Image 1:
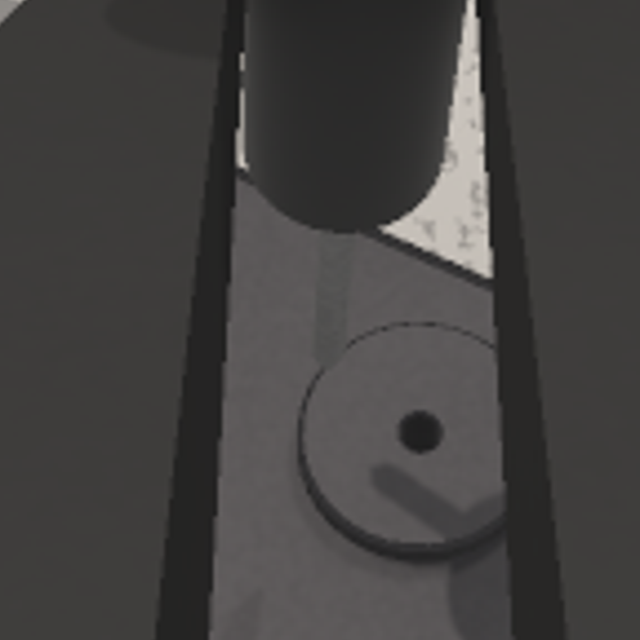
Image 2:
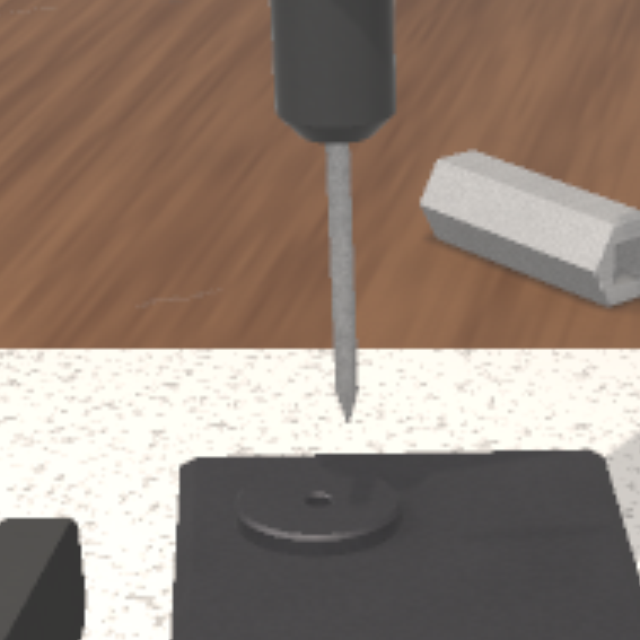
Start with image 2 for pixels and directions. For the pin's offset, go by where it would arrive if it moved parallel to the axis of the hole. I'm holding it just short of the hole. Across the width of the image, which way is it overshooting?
To the right.
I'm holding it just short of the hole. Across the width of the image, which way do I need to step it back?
To the left.
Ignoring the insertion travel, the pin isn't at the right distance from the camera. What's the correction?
Move it farther from the camera.
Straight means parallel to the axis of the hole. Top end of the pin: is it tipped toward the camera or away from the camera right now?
away
